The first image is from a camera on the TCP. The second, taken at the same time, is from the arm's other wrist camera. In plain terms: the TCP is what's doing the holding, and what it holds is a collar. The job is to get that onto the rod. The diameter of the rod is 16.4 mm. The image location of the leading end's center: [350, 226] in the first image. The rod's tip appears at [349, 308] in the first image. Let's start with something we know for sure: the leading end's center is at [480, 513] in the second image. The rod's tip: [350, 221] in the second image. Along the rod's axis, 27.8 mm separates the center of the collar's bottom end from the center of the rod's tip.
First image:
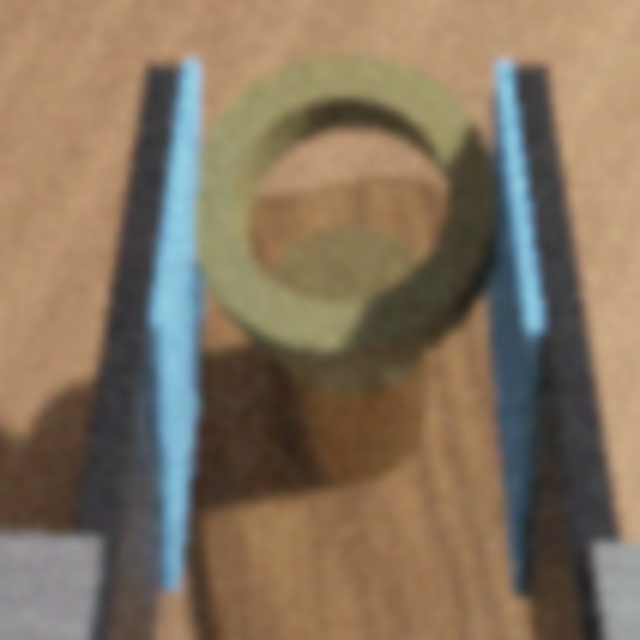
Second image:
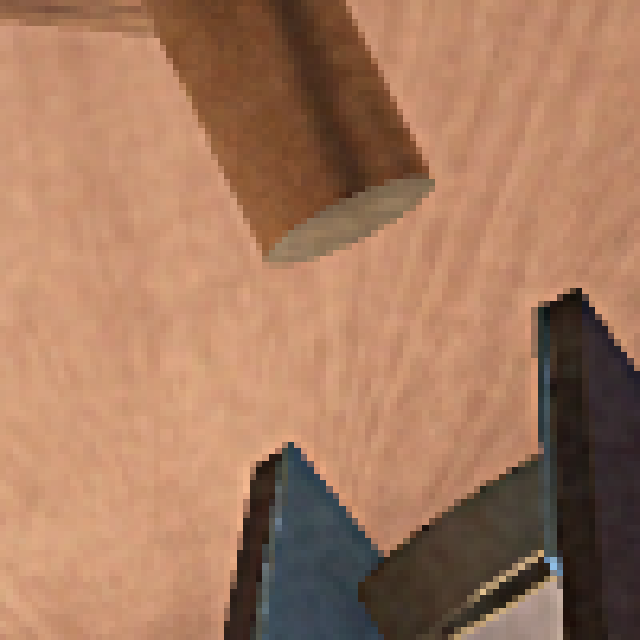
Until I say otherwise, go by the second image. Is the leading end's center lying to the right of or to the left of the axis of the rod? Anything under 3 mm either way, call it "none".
none

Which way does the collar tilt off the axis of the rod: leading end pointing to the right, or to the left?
left

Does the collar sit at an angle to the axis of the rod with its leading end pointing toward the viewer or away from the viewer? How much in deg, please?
3° away

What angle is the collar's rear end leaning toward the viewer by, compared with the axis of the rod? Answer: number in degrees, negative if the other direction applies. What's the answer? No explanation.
3

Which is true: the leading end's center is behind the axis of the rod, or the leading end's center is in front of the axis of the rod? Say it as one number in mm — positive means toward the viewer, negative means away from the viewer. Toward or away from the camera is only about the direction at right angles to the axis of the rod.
3

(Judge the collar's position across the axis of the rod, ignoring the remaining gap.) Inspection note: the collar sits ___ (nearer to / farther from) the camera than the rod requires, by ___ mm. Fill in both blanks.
Nearer to, 3 mm
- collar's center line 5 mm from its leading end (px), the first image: [342, 204]
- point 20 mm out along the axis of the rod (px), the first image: [350, 228]
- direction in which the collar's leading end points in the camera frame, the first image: [0.17, 0.45, 0.88]
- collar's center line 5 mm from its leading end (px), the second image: [513, 564]
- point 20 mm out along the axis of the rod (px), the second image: [451, 428]
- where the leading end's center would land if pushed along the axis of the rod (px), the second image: [337, 219]
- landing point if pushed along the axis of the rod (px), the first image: [349, 338]
